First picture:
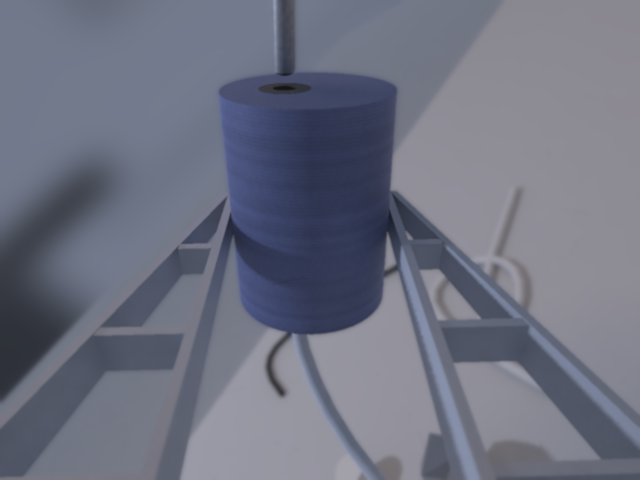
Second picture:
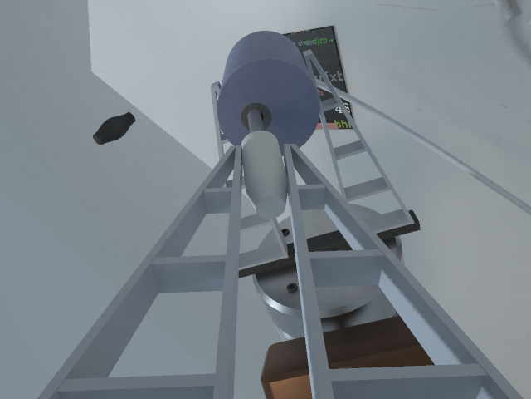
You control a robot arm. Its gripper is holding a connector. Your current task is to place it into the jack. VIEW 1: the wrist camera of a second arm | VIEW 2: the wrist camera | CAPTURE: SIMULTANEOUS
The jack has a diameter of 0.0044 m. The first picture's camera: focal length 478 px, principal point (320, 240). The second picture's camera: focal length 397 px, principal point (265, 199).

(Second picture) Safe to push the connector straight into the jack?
Not yet. Tilt the connector's rear end 5° left and 8° towards the camera, pivoting on its leading end. Shift the connector 0.7 mm right and 1.9 mm away from the camera. Then push it straight in.
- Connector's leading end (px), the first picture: (284, 73)
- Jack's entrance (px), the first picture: (284, 88)
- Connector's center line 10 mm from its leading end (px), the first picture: (283, 13)
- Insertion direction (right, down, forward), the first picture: [0.01, 0.87, 0.48]
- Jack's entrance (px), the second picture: (256, 117)
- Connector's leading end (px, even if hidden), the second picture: (254, 114)
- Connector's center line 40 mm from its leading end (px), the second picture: (269, 200)
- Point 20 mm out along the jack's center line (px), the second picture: (256, 145)
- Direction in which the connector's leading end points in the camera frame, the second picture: [-0.11, -0.65, 0.76]
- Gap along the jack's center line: 2.2 mm
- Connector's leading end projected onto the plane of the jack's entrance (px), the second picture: (254, 111)
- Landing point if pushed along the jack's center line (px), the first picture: (284, 86)

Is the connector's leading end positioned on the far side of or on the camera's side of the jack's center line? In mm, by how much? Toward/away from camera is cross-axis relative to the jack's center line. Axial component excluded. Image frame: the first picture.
Far side, 2.0 mm
